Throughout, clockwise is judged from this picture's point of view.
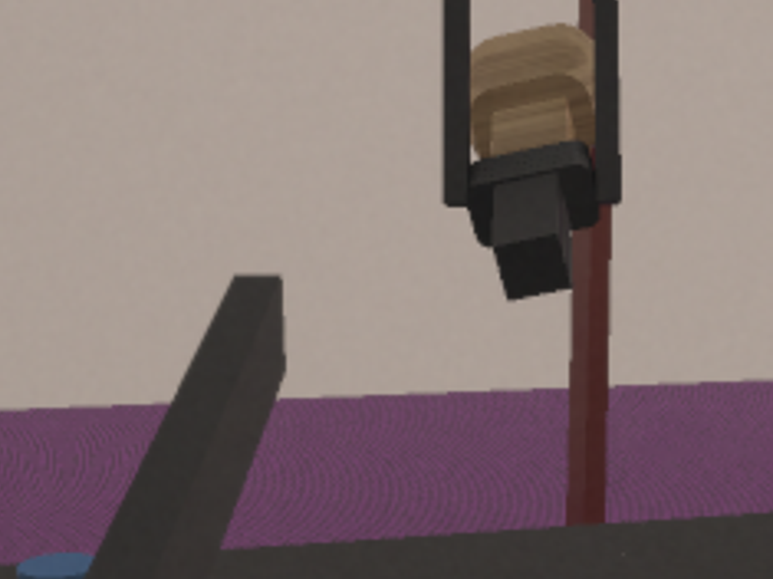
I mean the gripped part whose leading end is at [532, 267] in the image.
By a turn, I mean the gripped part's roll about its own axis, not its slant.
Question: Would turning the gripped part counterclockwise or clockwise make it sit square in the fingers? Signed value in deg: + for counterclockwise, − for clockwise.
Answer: -12
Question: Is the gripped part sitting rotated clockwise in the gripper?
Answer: No
